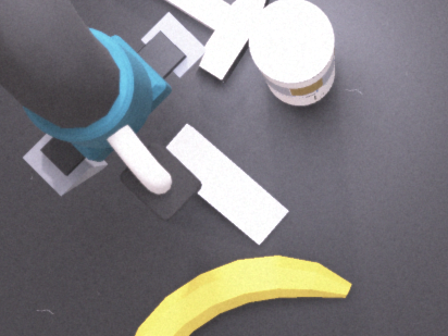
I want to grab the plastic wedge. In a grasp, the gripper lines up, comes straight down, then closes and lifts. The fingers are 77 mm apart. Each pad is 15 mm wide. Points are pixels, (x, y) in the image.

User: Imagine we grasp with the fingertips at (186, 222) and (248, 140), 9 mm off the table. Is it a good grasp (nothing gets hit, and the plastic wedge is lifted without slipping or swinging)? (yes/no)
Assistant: yes
